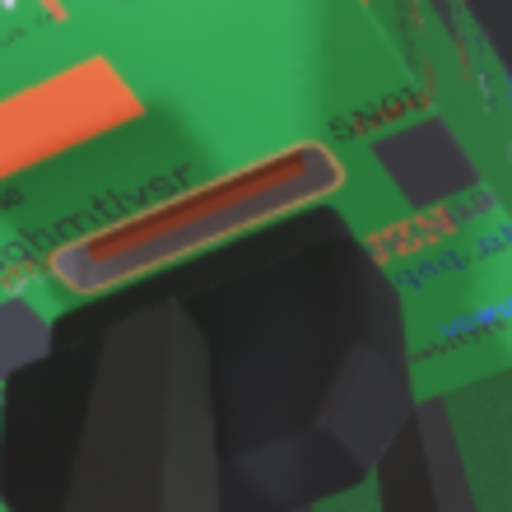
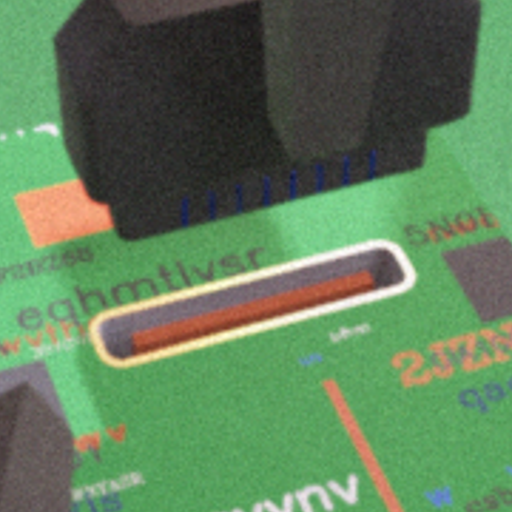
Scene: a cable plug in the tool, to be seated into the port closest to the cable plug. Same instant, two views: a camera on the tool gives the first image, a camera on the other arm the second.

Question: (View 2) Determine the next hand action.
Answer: Shift the cable plug 0.001 m left and 0.004 m toward the camera. Then push it straight in.
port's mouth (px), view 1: [193, 219]
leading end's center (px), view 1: [198, 278]
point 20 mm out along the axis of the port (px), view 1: [191, 376]
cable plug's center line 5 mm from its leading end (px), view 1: [198, 319]
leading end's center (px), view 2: [268, 187]
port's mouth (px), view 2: [254, 302]
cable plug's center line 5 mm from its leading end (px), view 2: [269, 147]
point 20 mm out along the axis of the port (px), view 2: [255, 145]
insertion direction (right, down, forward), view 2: [-0.01, 0.68, 0.73]
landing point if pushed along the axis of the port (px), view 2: [267, 274]
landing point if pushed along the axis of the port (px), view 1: [199, 191]
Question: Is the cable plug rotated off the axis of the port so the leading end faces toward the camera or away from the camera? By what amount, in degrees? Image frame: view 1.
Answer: 0.0 degrees
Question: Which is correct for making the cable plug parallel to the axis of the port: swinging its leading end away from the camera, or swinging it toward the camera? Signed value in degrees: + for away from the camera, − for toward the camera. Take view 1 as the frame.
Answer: 0.0
